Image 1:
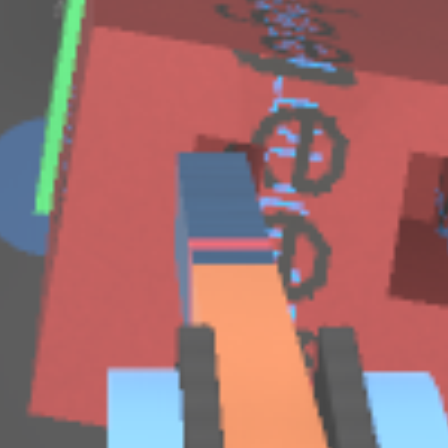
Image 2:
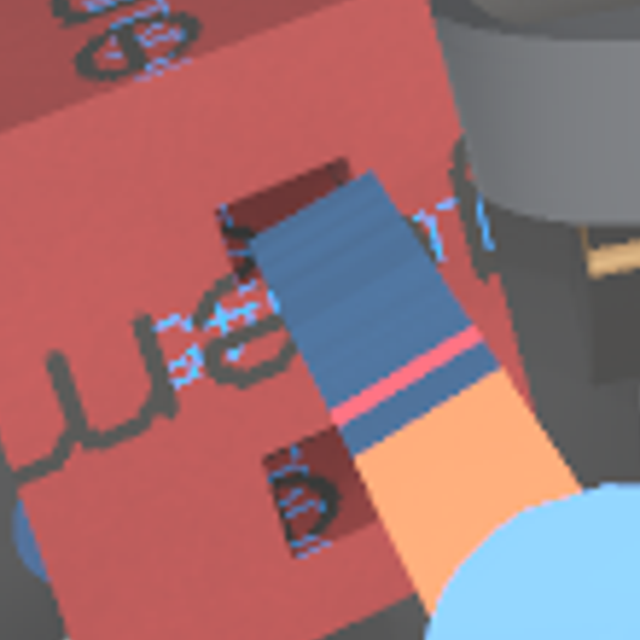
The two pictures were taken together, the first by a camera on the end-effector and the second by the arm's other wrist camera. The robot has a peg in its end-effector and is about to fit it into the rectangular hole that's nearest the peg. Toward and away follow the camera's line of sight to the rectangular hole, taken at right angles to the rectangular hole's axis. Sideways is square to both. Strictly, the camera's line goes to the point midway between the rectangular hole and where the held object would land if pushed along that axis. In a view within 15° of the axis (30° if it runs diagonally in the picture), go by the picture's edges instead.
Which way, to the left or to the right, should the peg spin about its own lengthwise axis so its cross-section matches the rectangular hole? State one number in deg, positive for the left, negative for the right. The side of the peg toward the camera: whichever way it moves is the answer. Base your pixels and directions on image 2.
-9.1
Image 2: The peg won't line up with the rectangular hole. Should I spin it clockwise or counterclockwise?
Spin it 9.1° clockwise.
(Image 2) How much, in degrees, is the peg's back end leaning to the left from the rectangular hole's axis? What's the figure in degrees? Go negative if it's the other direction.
0.5
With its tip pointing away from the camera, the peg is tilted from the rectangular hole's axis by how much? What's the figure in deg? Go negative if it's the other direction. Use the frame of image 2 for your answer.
-0.3
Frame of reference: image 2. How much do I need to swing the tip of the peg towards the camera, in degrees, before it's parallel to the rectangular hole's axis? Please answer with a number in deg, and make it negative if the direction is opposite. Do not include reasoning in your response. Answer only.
-0.3
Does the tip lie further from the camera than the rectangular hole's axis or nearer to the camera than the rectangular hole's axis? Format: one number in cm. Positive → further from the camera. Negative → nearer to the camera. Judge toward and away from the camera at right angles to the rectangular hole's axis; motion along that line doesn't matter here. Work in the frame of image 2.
-0.13
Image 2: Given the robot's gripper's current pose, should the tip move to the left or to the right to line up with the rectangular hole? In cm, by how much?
0.11 cm left
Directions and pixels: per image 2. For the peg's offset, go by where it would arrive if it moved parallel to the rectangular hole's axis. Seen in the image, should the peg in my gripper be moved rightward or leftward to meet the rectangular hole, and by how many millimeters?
Leftward, 1.1 mm
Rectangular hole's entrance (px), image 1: x=223, y=193
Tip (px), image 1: x=210, y=206
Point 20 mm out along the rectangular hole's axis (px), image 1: x=248, y=309
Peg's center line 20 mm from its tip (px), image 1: x=235, y=334
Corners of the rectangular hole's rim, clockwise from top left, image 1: x=197, y=135, x=266, y=147, x=249, y=251, x=180, y=239
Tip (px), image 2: x=327, y=241
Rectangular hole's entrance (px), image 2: x=293, y=223
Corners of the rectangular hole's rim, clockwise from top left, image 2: x=215, y=210, x=346, y=157, x=368, y=236, x=239, y=290
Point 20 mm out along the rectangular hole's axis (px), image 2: x=408, y=426
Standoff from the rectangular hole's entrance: 0.54 cm
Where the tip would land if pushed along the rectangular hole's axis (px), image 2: x=299, y=195
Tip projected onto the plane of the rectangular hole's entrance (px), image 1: x=205, y=179
